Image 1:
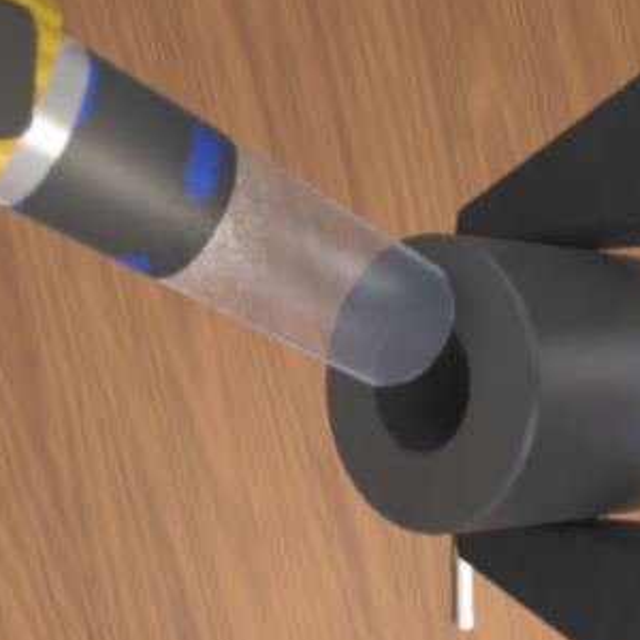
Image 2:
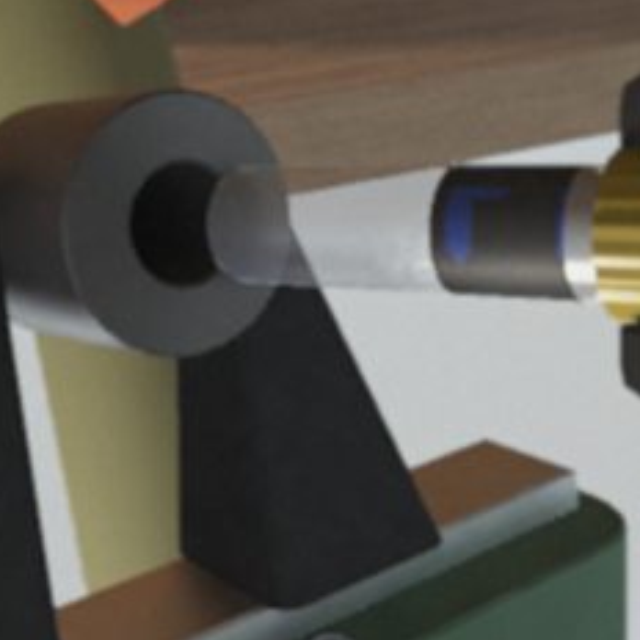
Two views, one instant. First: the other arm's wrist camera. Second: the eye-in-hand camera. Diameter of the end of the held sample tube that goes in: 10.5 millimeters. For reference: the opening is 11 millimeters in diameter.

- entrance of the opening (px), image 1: (415, 384)
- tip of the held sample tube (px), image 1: (406, 327)
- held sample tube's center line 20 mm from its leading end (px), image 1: (209, 218)
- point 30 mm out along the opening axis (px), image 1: (67, 384)
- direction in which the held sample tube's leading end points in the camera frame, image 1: [0.76, 0.33, 0.56]
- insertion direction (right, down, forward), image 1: [0.84, 0.00, 0.54]
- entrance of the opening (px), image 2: (185, 223)
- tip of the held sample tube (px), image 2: (238, 223)
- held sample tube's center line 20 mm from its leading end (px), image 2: (435, 229)
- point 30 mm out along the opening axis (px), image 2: (412, 233)
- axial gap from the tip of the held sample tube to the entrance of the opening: 1.7 mm
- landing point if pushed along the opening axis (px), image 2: (227, 223)
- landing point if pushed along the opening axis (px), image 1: (422, 327)
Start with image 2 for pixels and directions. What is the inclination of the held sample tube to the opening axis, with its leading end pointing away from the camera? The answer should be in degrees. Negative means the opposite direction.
-20
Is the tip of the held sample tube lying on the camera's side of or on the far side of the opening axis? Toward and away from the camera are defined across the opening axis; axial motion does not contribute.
far side
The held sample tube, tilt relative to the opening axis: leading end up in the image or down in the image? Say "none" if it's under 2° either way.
none
